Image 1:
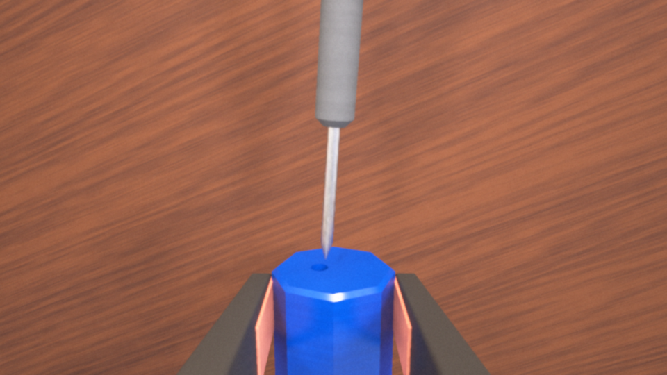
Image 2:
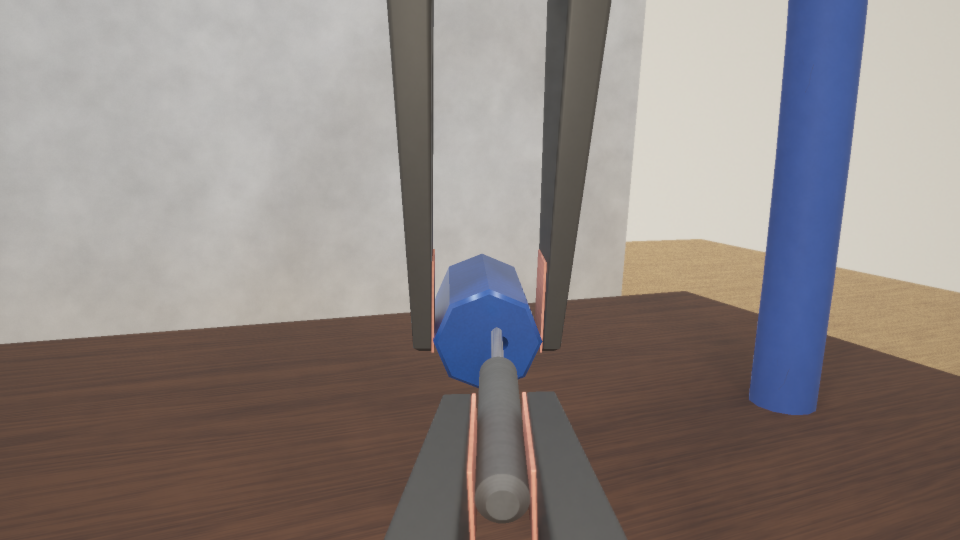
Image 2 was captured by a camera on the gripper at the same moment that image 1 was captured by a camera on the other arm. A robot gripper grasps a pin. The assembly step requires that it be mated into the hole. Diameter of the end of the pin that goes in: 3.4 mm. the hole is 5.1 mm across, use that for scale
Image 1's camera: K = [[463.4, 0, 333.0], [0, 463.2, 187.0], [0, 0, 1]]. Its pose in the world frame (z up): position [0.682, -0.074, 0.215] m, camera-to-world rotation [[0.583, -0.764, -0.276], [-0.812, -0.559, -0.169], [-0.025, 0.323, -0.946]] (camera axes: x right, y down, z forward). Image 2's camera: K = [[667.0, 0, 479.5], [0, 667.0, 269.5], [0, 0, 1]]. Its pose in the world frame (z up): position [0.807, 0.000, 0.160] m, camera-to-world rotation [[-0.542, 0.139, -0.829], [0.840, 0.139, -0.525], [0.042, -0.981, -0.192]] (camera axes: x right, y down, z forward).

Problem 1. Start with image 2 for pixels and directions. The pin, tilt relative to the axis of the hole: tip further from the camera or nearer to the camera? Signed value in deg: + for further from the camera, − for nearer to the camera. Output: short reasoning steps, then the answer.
If it were straight, the pin would be seen about 21° from end-on
It's seen about 18° from end-on
Its back end leans 21 - 18 = 3° nearer to the camera, so its tip points further from the camera
So: 3
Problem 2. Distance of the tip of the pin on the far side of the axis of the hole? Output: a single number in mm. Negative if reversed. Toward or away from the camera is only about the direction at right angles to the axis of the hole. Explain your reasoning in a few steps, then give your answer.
Image 2: tip at [496, 327], hole at [500, 343]
Image 1: tip at [325, 259], hole at [319, 267]
Let g be the gap along the axis, d the offset away from image 2's camera, and s the offset to the right in image 2
s ≈ -0.3 mm
In image 2 it looks -5.1 mm out along the axis: 0.38 g + 0.92 d = -5.1
In image 1 it looks 2.2 mm out along the axis: 0.91 g + 0.4 d - 0.08 s = 2.2
Solving: g = 5.9 mm, d = -8.0 mm
So: -8.0
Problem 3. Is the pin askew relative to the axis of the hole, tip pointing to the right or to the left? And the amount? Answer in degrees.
3 degrees right
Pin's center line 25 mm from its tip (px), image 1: [331, 170]
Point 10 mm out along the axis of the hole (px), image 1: [319, 235]
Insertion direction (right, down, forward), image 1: [0.00, 0.97, 0.25]
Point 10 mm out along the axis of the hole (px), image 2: [503, 355]
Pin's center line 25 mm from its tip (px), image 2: [497, 355]
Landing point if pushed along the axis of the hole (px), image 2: [495, 321]
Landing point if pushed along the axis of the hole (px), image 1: [325, 278]
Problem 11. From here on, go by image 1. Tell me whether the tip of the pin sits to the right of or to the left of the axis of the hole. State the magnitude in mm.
1.8 mm right
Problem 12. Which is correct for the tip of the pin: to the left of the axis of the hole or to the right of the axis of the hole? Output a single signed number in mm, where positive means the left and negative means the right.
-1.8
